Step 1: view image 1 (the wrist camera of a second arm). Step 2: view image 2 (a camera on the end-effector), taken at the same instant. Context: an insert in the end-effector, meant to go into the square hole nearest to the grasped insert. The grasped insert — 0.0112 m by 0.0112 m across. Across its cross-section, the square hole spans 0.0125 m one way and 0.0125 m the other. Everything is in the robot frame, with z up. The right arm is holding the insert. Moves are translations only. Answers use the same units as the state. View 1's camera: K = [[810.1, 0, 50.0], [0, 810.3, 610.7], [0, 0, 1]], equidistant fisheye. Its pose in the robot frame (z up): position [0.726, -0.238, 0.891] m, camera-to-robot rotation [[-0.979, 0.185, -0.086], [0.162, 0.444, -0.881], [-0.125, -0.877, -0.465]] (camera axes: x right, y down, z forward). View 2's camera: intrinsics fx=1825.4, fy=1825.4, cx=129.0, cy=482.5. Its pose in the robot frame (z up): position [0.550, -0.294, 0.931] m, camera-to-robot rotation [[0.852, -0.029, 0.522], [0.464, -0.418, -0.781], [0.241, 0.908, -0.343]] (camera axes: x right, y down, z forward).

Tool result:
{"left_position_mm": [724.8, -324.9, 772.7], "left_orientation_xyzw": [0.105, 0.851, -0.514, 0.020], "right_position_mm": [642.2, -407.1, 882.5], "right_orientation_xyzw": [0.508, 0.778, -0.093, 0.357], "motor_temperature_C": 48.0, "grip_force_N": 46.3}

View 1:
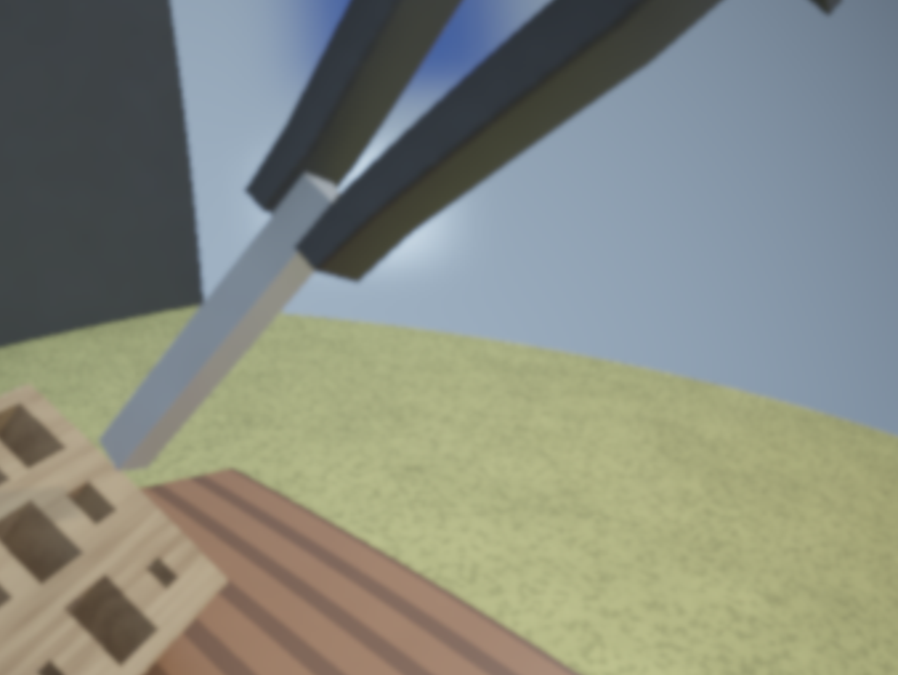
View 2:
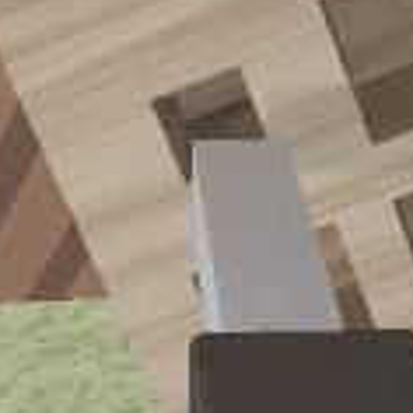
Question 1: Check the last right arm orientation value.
[0.508, 0.778, -0.093, 0.357]
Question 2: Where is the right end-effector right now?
[642.2, -407.1, 882.5]
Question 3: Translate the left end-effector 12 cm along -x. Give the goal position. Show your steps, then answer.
Now at [724.8, -324.9, 772.7]
Move by [-120.0, 0.0, 0.0]
x: 724.8 - 120.0 = 604.8
y: -324.9 + 0.0 = -324.9
z: 772.7 + 0.0 = 772.7
Answer: [604.8, -324.9, 772.7]
